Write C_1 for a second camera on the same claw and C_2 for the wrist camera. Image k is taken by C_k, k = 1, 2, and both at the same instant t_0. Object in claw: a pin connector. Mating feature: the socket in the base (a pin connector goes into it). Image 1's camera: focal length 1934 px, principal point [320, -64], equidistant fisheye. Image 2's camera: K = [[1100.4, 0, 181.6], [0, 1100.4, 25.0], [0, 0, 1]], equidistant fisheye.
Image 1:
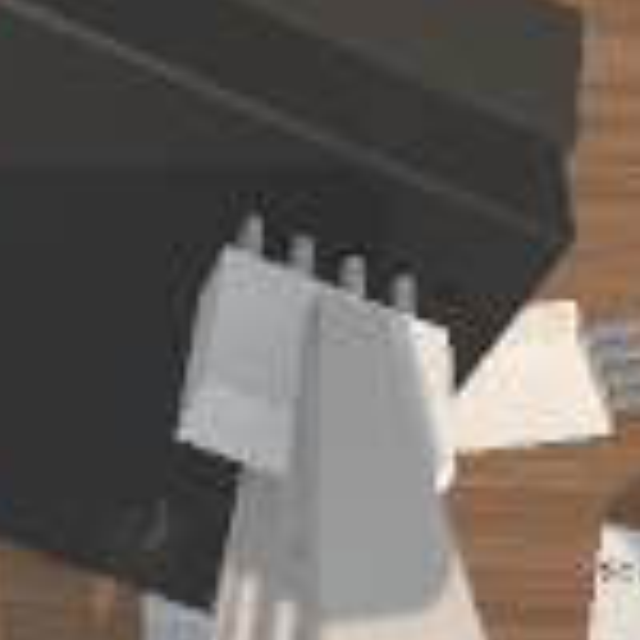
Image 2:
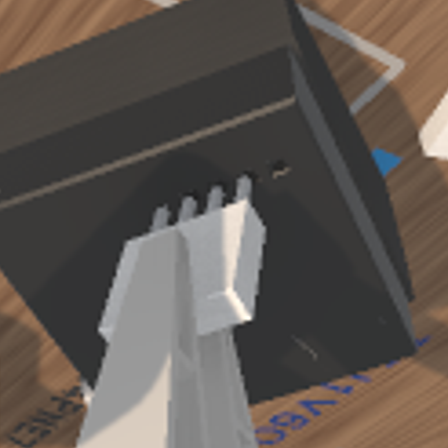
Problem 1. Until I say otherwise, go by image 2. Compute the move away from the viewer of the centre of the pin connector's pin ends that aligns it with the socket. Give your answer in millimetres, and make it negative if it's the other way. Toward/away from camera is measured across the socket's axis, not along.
-1.8
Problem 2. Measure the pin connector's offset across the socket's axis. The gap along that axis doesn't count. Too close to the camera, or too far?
Too far.
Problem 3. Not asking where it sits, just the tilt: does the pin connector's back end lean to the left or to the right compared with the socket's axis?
left
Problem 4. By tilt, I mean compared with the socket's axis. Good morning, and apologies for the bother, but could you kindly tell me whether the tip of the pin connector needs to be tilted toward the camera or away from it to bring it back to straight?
Toward
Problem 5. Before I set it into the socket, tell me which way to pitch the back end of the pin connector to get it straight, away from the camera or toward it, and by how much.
Away from the camera by 4°
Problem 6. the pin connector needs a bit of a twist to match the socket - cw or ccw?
cw
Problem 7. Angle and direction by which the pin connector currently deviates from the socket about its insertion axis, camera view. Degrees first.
4° counterclockwise
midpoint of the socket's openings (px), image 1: [378, 269]
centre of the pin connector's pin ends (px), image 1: [328, 253]
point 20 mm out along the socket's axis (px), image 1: [381, 416]
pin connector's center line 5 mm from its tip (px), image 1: [326, 281]
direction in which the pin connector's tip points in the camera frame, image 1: [0.04, -0.36, 0.93]
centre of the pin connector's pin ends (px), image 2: [203, 196]
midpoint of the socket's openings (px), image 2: [234, 182]
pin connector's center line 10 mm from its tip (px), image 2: [195, 233]
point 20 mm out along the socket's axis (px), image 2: [238, 266]
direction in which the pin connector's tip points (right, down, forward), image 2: [0.15, -0.44, 0.89]
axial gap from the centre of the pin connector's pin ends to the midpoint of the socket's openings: 1.0 mm
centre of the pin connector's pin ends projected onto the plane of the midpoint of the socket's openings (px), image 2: [203, 192]
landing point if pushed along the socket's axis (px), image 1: [328, 247]
